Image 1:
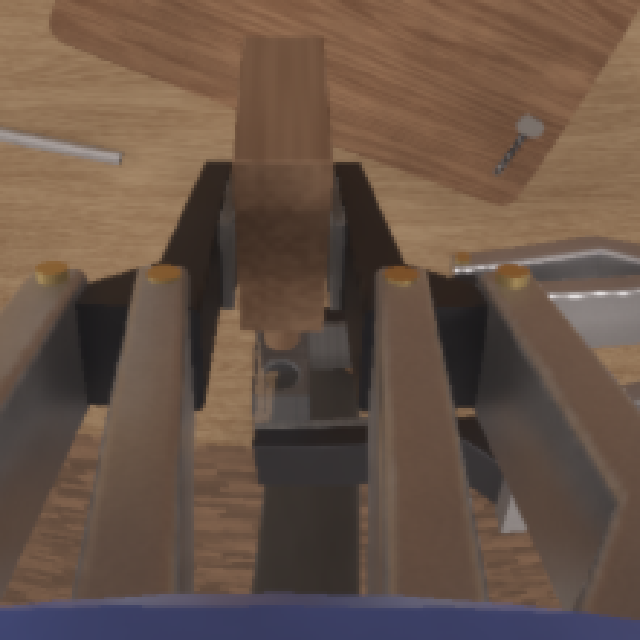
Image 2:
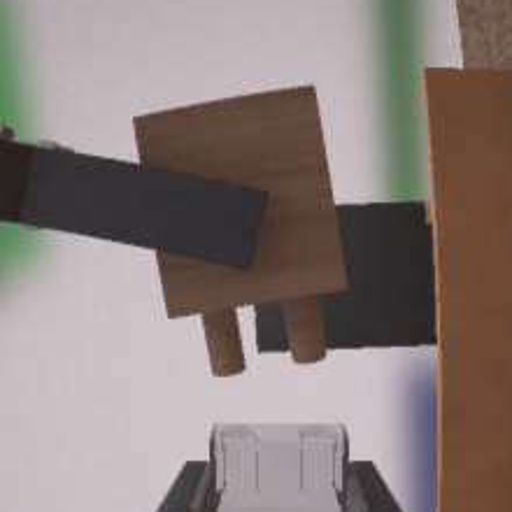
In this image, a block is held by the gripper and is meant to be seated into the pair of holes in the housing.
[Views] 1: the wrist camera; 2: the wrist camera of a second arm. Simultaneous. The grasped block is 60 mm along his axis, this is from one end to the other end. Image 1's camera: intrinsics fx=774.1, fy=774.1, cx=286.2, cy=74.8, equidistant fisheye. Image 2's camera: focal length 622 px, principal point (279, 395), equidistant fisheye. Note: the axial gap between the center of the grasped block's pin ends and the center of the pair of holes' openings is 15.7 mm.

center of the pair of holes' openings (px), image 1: (281, 346)
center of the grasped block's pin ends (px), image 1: (281, 305)
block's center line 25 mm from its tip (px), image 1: (282, 229)
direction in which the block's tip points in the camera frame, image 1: [-0.01, 0.83, 0.56]
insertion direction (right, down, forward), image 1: [-0.01, 0.91, 0.42]
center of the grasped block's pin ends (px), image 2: (269, 366)
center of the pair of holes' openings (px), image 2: (279, 431)
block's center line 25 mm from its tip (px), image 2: (251, 258)
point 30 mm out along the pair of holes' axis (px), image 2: (279, 304)
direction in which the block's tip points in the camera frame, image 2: [0.16, 0.95, 0.26]
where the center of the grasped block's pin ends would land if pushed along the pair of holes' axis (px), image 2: (269, 431)
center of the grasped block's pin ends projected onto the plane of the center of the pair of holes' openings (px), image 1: (281, 352)
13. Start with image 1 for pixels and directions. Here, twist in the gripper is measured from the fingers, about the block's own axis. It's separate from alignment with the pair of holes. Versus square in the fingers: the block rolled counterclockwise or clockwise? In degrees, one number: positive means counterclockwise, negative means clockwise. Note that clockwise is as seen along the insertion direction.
0
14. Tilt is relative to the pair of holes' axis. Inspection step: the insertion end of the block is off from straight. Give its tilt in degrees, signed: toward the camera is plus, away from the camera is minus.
-9°
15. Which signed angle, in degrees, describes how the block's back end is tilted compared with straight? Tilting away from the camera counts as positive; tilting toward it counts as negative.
-9°
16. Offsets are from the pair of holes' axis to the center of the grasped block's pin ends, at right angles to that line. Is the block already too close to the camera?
Yes
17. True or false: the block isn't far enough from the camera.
True
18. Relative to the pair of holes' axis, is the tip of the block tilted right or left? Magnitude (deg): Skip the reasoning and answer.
0°
